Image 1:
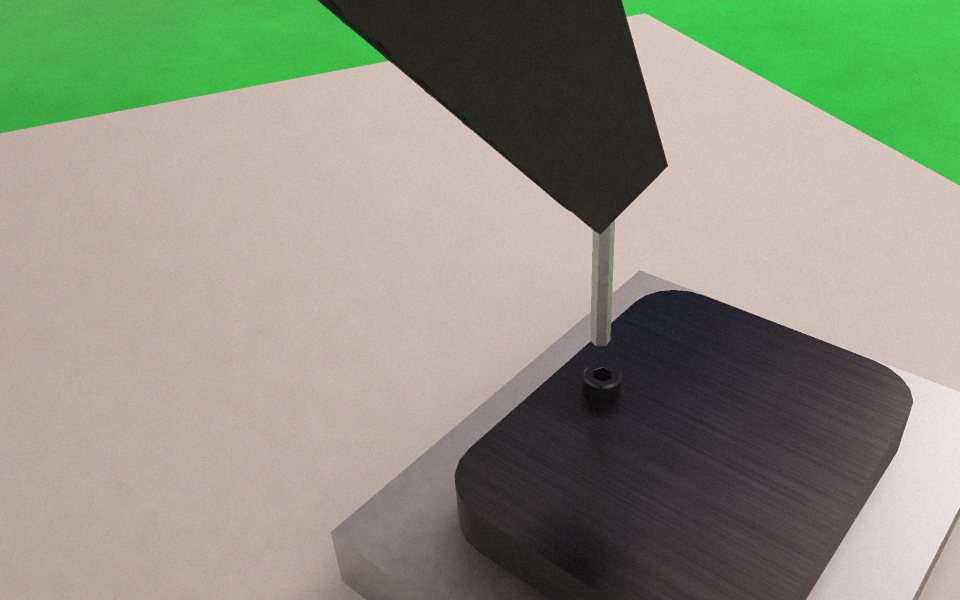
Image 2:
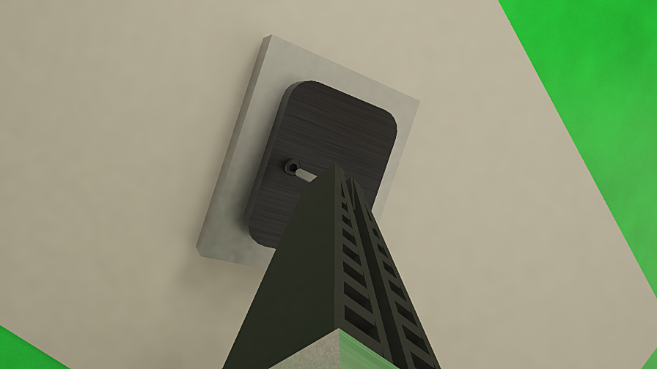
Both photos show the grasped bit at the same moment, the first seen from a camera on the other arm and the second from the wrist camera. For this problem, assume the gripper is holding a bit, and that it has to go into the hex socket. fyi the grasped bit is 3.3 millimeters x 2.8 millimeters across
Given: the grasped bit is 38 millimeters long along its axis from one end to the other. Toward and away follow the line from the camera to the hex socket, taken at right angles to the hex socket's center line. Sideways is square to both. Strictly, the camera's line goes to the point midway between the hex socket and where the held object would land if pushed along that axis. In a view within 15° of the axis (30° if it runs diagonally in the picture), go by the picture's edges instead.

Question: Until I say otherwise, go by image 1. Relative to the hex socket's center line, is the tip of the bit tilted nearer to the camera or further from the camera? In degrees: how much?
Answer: 0 degrees

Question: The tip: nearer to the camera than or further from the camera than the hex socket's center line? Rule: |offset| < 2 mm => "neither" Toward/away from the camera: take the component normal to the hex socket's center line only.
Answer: neither

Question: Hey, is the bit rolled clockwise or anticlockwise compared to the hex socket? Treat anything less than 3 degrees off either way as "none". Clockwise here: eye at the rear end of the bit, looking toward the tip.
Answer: clockwise

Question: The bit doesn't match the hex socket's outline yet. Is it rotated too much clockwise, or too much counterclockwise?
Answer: It's rotated too much clockwise.
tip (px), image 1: (600, 341)
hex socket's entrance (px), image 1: (602, 374)
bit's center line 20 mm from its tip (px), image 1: (603, 237)
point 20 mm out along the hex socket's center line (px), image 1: (606, 276)
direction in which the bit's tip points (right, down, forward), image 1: [0.06, 0.80, 0.59]
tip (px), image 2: (299, 172)
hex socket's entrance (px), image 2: (293, 168)
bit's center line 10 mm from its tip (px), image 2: (308, 177)
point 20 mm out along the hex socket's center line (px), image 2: (312, 176)
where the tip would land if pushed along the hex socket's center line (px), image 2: (292, 169)
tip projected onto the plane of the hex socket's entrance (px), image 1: (598, 376)
